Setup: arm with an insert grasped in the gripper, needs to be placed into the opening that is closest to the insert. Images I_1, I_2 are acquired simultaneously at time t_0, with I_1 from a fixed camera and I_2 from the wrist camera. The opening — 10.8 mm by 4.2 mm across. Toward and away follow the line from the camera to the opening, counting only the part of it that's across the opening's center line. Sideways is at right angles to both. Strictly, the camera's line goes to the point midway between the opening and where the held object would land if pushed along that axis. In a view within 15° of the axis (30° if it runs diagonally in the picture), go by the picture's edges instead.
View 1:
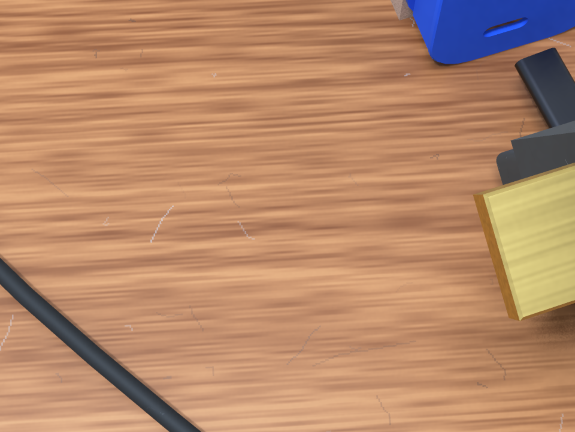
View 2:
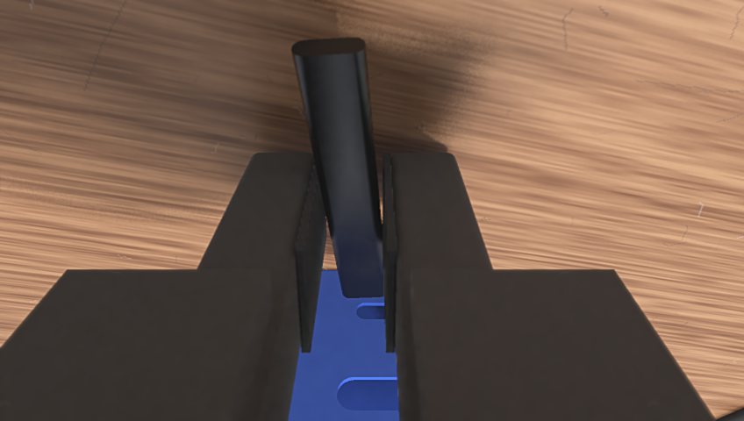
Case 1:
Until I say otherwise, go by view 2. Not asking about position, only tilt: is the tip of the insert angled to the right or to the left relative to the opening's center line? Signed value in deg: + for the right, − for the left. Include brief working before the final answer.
Tip at (364, 290)
50 mm back along its center line: (340, 125)
If it were straight, that would be at (361, 125)
The difference has a component of 21.8 px to the left
At about 6.5 px/mm, that's 21.8 / 6.5 = 3.4 mm
Its tail end leans asin(3.4 / 50) = 4° that way, so its tip points to the right
Final answer: 4
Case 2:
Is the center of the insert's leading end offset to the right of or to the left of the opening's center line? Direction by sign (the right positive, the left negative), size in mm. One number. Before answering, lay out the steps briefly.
Tip at (364, 290), opening at (379, 310)
Gap along the axis ≈ 9.1 mm
Pushed straight in, it lands at (365, 310)
Its miss has a component of 14.0 px to the left
Scale that way ≈ 4.31 px/mm
Offset = 14.0 / 4.31 = 3.2 mm
Final answer: -3.2
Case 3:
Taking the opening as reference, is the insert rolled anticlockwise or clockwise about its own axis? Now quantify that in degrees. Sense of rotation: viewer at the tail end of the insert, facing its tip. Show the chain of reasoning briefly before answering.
Across its tip, its midline runs from (342, 291) to (387, 289)
Matched to the opening, that would run from (342, 291) to (387, 289)
So it's rolled about 0°
Final answer: 0°
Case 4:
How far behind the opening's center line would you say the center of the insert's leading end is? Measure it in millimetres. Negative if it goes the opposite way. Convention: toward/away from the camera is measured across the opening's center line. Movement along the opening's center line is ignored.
0.1
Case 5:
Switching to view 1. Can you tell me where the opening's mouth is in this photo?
(505, 27)
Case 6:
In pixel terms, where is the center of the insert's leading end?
(535, 57)
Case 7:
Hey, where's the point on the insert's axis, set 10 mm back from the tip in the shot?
(556, 94)
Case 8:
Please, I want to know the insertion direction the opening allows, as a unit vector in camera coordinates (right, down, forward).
[-0.32, -0.87, 0.37]
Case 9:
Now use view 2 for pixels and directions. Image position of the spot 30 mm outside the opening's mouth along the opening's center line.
(380, 235)
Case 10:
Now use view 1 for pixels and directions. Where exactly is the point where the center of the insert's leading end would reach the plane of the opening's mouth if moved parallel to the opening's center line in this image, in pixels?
(519, 23)
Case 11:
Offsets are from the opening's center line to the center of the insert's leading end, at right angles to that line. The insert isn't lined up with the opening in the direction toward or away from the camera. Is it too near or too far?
Too far
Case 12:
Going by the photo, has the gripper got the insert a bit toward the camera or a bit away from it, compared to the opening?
A bit away from the camera, 1.3 mm.
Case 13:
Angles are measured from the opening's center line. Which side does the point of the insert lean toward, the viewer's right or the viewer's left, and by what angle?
The viewer's left, 4°
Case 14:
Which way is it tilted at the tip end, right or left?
left
